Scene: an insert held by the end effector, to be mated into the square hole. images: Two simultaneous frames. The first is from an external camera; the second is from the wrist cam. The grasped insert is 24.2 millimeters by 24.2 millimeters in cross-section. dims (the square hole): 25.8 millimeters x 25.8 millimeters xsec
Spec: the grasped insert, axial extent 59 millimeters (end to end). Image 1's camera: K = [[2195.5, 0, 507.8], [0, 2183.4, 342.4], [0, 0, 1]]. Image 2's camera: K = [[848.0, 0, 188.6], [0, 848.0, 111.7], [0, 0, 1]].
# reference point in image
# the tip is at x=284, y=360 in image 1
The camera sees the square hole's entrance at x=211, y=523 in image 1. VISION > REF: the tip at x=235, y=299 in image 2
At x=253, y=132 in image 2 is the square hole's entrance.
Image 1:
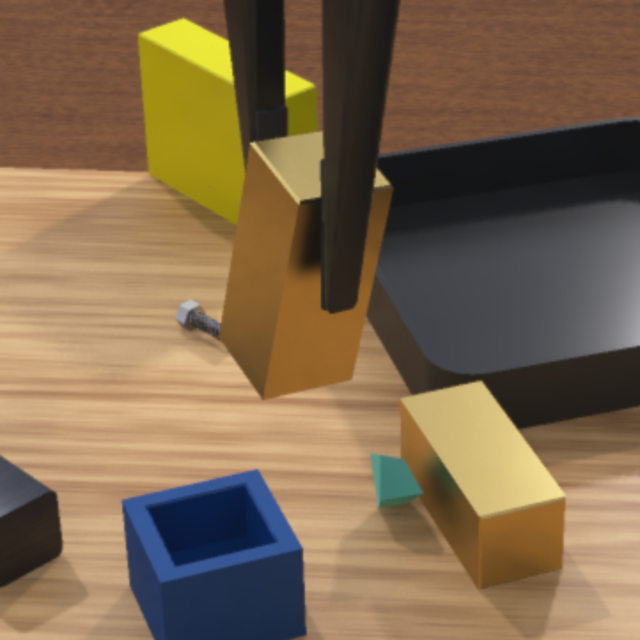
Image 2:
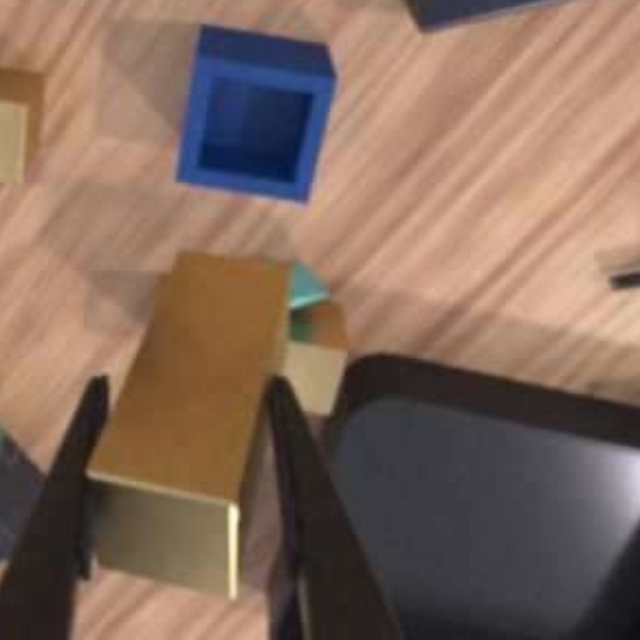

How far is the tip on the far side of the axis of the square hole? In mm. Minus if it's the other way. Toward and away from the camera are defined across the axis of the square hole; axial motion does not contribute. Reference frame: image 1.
5
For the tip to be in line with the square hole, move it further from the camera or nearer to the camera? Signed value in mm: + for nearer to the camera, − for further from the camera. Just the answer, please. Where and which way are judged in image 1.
5
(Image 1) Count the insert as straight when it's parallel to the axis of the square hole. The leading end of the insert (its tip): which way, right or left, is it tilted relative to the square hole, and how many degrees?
Left, 10°
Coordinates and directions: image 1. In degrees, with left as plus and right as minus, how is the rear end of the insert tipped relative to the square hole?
-10°
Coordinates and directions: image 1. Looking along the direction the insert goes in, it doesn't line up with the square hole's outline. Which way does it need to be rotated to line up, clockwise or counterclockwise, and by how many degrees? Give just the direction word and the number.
clockwise 9
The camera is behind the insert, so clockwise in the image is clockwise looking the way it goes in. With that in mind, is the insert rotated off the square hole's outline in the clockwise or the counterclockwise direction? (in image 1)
It's rotated off in the counterclockwise direction.
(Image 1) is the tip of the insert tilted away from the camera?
yes
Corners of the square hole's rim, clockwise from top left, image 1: x=146, y=506, x=244, y=484, x=276, y=541, x=175, y=565
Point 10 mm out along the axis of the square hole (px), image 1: x=208, y=491
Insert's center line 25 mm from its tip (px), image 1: x=299, y=280
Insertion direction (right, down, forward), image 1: [-0.02, 0.84, 0.54]
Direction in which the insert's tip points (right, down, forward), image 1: [-0.20, 0.76, 0.61]
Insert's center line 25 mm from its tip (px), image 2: x=209, y=382
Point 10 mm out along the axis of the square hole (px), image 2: x=253, y=148
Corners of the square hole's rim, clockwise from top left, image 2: x=212, y=78, x=313, y=94, x=292, y=184, x=196, y=168
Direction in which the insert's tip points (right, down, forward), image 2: [0.25, -0.47, 0.85]
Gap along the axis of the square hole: 44 mm
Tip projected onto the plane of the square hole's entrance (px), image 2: x=237, y=202
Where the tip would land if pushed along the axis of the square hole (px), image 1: x=291, y=505
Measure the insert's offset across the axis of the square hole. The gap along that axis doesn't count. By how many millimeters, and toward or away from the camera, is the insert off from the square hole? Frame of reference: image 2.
21 mm away from the camera.
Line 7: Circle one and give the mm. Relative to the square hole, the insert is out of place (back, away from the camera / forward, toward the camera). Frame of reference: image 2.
Back, away from the camera, 21 mm
